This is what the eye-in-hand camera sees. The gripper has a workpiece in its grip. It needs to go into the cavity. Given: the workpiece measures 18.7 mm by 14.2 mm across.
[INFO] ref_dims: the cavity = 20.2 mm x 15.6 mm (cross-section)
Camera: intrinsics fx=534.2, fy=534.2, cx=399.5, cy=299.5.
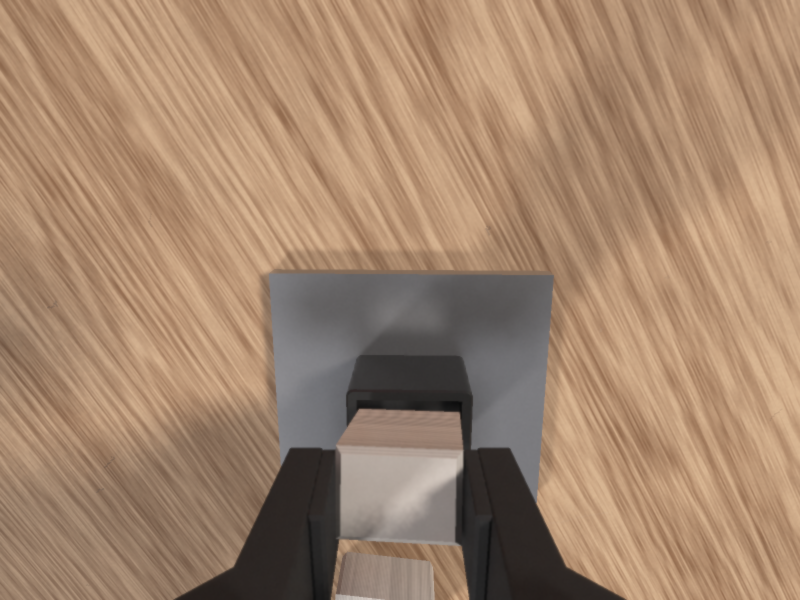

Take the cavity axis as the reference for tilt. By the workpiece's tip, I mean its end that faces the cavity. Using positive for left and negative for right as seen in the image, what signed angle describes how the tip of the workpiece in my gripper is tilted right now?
-4°
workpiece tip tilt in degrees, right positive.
4
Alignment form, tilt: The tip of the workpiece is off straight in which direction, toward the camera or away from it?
The tip is off straight by 12° away from the camera.
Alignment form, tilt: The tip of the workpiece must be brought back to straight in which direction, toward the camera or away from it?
The tip must be brought back 12° toward the camera.
